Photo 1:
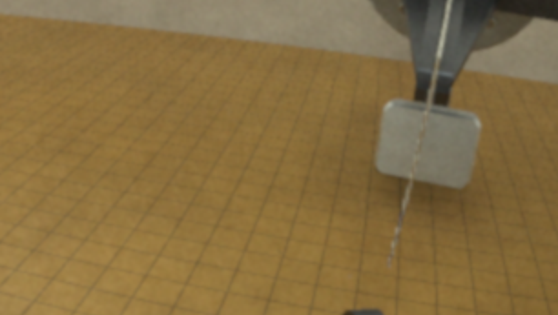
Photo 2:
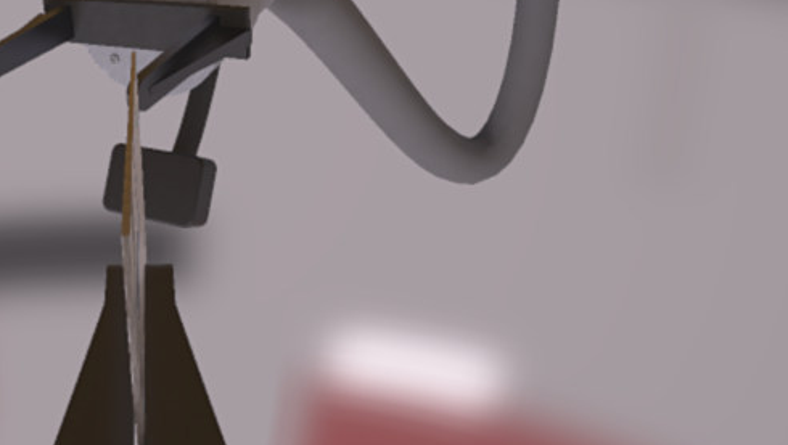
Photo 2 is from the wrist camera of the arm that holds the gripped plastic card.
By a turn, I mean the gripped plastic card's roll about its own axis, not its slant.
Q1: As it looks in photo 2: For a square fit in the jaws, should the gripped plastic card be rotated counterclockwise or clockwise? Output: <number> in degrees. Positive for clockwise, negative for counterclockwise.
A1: 2.9

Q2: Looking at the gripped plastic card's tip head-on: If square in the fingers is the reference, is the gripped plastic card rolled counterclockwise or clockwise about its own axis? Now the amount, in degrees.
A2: Clockwise, 2.9°

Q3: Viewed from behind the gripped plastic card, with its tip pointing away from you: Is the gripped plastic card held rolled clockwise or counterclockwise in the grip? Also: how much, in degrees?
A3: Counterclockwise, 2.9°

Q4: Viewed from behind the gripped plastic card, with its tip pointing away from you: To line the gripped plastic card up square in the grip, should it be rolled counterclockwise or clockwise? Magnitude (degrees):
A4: Clockwise, 2.9°
